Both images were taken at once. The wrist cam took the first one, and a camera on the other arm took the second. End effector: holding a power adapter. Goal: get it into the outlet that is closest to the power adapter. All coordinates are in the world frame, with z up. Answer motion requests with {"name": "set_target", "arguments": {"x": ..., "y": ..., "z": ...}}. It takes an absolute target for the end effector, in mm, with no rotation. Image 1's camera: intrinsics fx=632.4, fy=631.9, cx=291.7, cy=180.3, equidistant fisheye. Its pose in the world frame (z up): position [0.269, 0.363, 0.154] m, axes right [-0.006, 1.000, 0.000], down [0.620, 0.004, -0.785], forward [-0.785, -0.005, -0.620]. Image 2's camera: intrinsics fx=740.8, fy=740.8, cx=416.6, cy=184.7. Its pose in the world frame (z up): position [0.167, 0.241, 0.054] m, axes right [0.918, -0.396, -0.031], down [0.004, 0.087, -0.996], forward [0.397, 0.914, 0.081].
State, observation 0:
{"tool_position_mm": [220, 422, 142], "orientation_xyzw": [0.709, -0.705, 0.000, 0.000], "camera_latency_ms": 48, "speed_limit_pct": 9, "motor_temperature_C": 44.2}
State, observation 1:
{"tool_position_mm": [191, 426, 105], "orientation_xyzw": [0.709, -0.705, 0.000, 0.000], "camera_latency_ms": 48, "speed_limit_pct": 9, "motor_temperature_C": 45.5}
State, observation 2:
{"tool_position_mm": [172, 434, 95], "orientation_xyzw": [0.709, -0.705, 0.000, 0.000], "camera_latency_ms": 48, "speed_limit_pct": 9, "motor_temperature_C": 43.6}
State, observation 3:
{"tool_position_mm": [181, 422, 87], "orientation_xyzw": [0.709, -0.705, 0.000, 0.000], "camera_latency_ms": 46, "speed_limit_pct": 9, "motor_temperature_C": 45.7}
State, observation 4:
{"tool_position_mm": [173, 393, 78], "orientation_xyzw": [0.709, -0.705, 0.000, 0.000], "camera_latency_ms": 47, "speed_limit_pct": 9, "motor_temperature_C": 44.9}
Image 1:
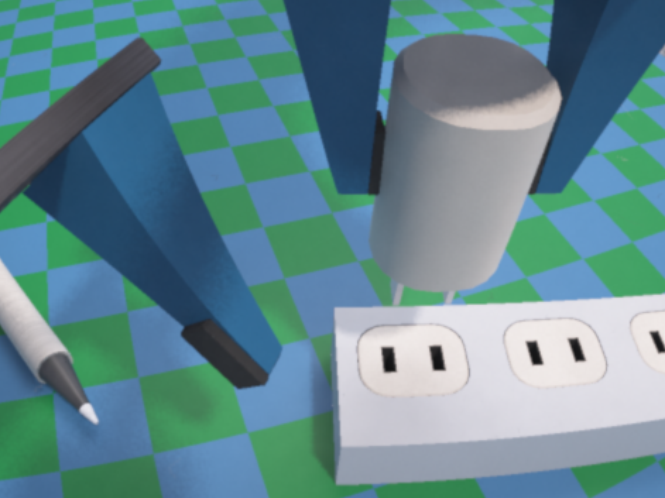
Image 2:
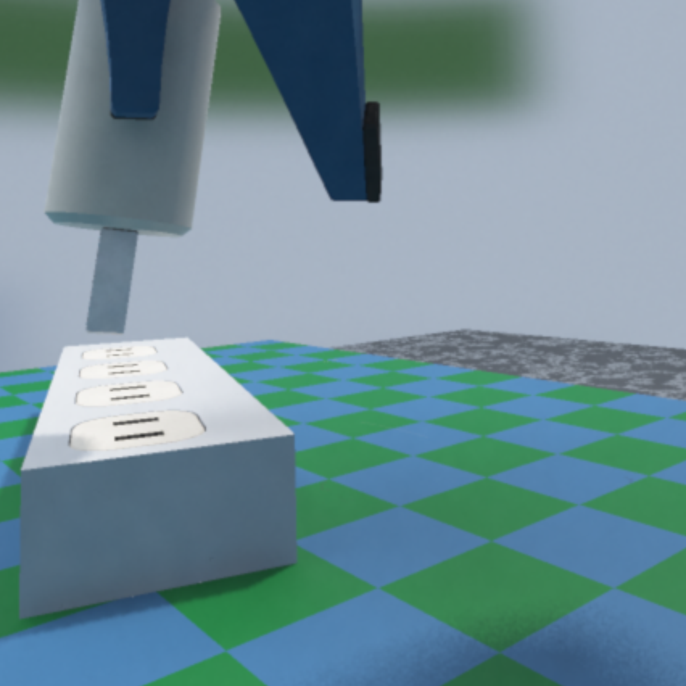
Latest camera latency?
47 ms
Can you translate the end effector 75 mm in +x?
{"name": "set_target", "arguments": {"x": 248, "y": 393, "z": 78}}
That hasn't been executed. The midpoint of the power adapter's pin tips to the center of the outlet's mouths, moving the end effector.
{"name": "set_target", "arguments": {"x": 179, "y": 393, "z": 60}}
